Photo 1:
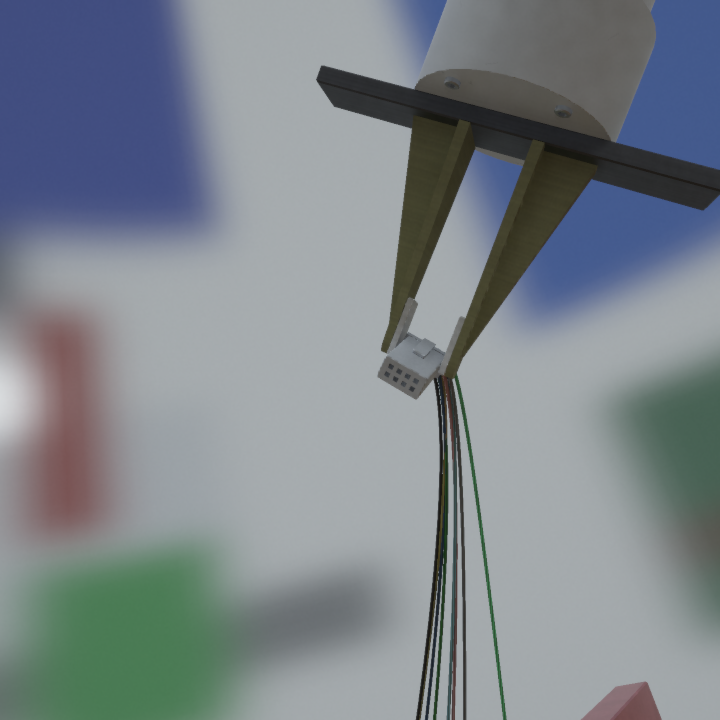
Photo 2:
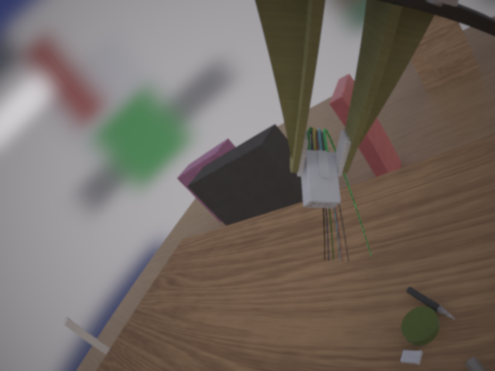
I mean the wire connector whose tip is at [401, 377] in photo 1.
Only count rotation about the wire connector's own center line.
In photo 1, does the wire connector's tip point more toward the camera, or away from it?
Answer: toward
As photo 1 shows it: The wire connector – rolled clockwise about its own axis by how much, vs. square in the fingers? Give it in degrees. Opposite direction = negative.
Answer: 9
